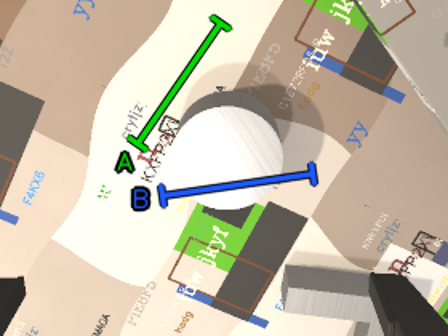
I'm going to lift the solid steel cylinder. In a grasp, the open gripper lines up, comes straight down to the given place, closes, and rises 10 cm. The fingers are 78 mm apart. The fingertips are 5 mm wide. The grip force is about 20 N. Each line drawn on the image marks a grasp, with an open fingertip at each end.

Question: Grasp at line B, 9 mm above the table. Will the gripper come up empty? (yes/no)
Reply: yes
